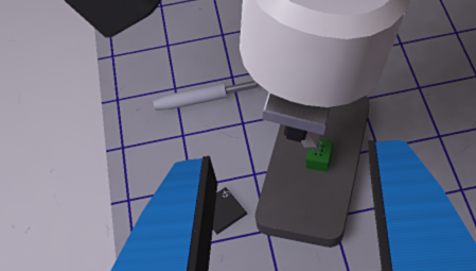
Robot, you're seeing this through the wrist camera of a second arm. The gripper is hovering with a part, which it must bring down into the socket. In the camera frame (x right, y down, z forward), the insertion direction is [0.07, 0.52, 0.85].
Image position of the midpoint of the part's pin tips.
(317, 147)

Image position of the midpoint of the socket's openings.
(319, 149)

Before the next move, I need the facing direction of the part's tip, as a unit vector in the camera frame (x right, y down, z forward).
[0.40, 0.56, 0.72]

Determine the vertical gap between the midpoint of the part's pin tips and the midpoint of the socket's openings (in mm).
7 mm

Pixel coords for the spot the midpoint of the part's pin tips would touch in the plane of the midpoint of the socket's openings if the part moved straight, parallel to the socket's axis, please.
(317, 155)

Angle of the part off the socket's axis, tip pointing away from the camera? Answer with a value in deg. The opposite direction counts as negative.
-5

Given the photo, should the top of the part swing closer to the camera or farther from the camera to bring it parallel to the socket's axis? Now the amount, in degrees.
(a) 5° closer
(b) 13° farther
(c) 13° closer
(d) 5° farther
a

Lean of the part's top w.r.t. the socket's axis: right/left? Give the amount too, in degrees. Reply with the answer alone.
left, 20°

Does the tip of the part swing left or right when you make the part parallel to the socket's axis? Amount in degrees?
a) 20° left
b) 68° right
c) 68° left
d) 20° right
a

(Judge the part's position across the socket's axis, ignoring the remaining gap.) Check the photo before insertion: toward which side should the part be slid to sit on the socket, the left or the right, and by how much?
The right, 1 mm

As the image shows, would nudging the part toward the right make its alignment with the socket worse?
No

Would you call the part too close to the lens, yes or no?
Yes

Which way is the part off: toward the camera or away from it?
Toward the camera, 3 mm.

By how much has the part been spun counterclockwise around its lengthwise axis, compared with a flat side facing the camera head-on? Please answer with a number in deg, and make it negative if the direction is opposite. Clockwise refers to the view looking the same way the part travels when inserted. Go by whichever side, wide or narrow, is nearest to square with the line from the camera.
-36
